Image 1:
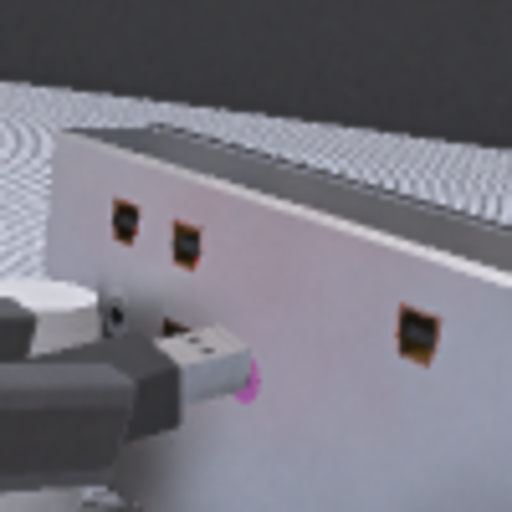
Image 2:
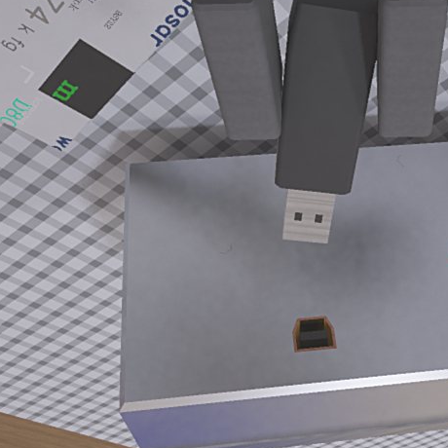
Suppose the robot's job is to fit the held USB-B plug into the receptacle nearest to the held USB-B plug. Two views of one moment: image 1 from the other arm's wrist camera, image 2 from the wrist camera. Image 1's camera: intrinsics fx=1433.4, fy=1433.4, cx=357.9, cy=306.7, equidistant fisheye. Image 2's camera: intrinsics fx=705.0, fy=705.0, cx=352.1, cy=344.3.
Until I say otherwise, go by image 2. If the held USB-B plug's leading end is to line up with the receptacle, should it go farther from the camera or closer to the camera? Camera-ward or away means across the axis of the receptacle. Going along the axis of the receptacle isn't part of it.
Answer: Farther
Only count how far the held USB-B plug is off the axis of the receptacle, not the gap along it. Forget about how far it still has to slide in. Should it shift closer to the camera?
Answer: No
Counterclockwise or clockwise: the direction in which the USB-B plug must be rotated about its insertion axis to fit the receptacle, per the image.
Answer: counterclockwise
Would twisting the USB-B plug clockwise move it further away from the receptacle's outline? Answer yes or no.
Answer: Yes
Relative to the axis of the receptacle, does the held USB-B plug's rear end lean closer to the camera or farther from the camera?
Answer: Farther
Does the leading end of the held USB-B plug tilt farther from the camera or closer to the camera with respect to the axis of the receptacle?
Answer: Closer
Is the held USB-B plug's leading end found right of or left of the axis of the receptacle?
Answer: Left
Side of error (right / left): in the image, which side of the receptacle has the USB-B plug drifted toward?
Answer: Left
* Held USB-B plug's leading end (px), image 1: (235, 359)
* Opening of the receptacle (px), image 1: (417, 336)
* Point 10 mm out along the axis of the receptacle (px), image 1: (373, 342)
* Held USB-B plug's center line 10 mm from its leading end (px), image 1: (174, 375)
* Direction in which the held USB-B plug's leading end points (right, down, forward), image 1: [0.81, -0.20, 0.54]
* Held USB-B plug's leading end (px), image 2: (305, 229)
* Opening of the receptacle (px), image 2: (313, 333)
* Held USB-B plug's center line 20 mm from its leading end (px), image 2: (318, 133)
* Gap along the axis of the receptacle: 39.2 mm
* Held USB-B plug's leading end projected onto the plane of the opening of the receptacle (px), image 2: (307, 338)
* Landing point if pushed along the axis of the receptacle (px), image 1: (424, 332)
